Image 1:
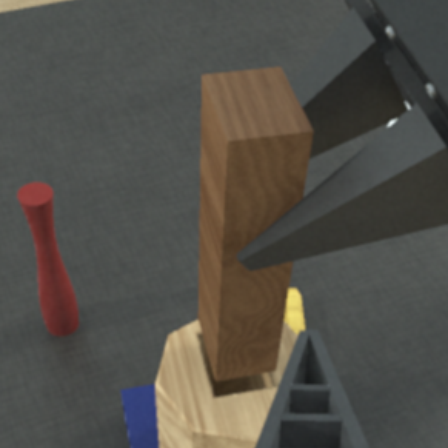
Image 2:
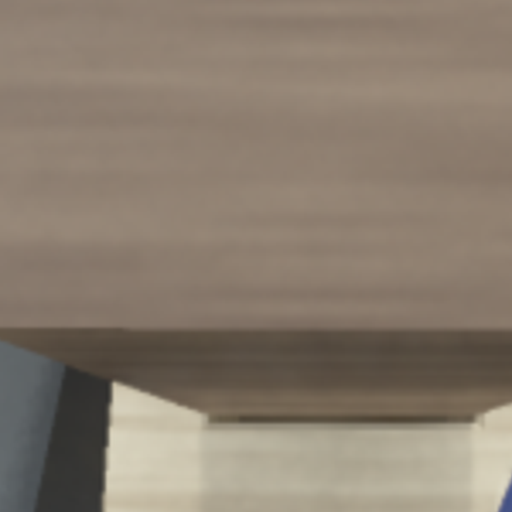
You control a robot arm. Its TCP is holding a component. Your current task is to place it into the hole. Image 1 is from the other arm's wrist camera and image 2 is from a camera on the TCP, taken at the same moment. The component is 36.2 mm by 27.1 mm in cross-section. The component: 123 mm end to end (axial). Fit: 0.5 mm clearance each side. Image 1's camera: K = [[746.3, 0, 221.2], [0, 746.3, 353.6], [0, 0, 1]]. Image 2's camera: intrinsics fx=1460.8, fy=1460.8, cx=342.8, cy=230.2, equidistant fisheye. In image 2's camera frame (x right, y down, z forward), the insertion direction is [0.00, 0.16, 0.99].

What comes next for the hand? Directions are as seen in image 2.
It's lined up and straight, so push it straight in.
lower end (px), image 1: (236, 344)
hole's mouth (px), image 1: (235, 358)
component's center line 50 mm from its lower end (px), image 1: (242, 265)
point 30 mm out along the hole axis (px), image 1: (238, 315)
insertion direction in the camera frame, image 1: [-0.03, 0.61, 0.79]
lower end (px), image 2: (342, 312)
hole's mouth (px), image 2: (342, 322)
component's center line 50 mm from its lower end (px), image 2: (342, 259)
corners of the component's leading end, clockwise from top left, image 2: (206, 210), (478, 210), (480, 414), (204, 414)
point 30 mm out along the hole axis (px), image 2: (342, 296)
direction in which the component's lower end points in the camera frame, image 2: [0.00, 0.16, 0.99]
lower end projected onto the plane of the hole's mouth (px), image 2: (342, 320)
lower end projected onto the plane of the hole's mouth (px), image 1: (235, 358)
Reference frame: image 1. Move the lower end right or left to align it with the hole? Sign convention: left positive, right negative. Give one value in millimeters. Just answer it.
-0.2
